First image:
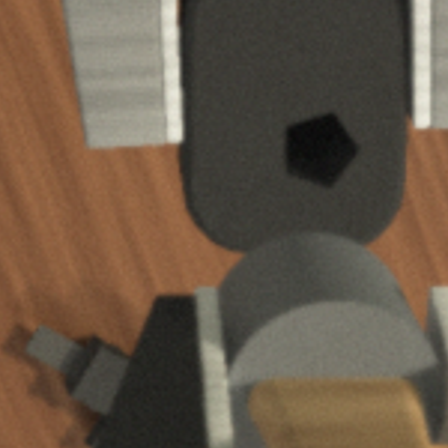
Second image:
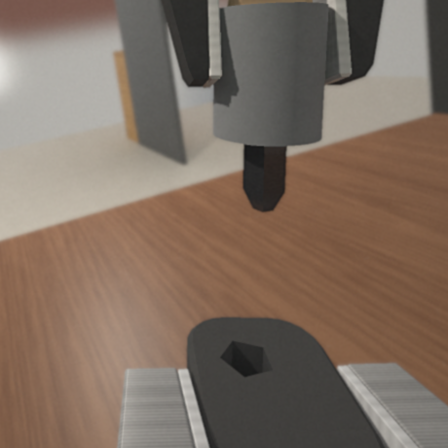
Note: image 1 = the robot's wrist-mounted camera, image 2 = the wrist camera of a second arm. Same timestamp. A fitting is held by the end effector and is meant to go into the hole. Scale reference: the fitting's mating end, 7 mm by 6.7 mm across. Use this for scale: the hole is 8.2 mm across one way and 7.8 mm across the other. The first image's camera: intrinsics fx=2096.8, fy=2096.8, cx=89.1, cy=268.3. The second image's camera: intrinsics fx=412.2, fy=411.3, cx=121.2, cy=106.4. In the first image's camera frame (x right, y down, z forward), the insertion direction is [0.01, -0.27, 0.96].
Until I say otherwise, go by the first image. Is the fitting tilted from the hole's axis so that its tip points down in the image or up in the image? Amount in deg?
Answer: 0 deg
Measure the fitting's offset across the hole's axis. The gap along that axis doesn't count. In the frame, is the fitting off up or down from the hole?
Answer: down
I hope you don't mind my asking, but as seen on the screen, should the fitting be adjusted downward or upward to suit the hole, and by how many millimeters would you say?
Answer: Upward, 7.9 mm
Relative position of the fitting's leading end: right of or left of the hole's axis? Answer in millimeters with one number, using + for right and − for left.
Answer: -4.3
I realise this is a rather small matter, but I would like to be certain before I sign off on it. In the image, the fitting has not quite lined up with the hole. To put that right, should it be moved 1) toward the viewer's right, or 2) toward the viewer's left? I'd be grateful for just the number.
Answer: 1
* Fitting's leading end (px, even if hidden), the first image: x=294, y=283
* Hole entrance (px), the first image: x=319, y=150
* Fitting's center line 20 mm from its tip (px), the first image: x=316, y=348
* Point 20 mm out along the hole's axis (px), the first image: x=339, y=196
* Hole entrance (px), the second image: x=246, y=358
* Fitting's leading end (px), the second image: x=263, y=208
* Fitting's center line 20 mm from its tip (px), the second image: x=266, y=95
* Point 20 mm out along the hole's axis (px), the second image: x=249, y=242
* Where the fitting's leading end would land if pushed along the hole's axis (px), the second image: x=259, y=326
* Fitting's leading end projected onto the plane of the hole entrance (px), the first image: x=275, y=223
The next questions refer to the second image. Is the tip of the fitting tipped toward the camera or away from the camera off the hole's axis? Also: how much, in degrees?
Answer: 0 deg
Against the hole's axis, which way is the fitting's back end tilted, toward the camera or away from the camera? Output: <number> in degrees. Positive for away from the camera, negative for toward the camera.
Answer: 0
